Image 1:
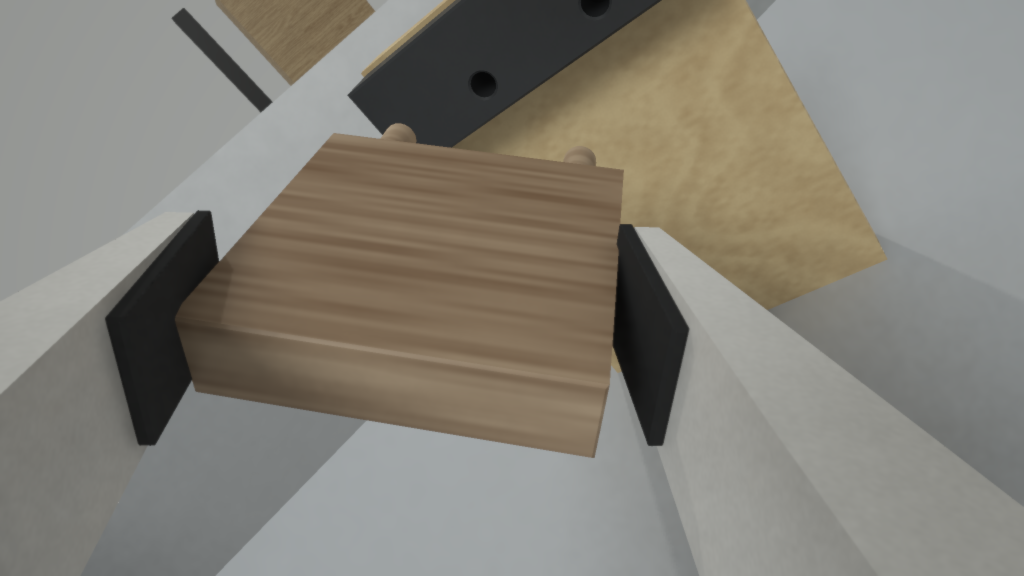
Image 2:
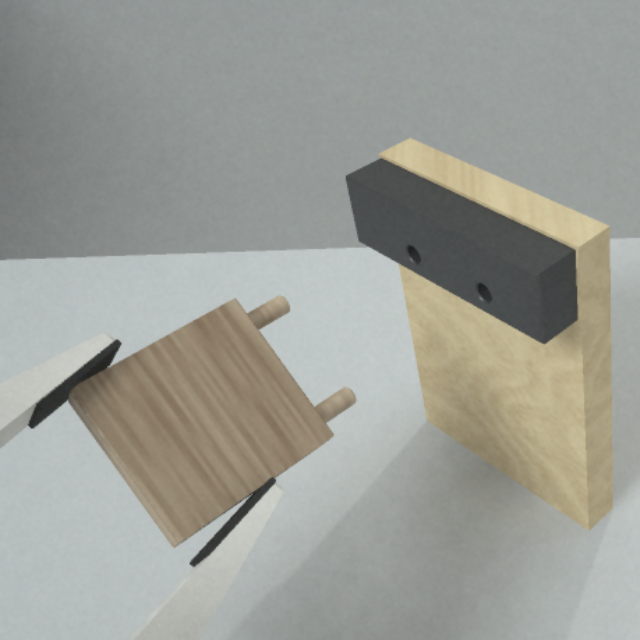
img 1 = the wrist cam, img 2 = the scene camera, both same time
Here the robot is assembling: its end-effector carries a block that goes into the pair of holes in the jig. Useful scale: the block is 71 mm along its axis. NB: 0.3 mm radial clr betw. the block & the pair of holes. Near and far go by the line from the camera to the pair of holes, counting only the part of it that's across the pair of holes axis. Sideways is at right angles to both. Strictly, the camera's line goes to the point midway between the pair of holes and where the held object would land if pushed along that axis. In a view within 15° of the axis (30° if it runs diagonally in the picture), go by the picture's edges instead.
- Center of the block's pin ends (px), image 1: (489, 148)
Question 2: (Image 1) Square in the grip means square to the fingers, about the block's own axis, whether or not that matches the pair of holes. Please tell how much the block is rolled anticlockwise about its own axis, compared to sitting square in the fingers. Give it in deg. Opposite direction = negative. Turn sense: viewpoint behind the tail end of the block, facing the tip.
1
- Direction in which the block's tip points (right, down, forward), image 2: [0.67, -0.48, 0.57]
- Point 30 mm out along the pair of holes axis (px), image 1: (519, 86)
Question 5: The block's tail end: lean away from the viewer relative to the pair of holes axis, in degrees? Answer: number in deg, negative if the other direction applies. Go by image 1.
0
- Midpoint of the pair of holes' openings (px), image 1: (536, 46)
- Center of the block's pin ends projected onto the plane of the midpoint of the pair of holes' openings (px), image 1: (527, 60)
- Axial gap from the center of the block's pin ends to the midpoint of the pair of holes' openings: 0.0555 m
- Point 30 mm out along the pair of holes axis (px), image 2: (383, 313)
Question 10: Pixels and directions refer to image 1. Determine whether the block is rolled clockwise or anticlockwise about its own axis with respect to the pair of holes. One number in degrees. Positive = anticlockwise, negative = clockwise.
-41
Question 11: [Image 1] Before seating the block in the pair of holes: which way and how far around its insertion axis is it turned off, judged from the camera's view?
clockwise 41°
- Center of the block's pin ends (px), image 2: (318, 348)
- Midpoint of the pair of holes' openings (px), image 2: (447, 273)
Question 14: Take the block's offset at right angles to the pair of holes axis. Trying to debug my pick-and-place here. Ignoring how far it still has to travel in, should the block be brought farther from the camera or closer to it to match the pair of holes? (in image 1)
Closer
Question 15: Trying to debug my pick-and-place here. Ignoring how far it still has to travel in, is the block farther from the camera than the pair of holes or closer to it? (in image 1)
Farther
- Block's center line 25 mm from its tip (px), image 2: (254, 388)
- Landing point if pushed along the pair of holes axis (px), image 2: (439, 273)
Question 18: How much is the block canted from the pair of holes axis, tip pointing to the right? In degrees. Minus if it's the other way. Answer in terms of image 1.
0
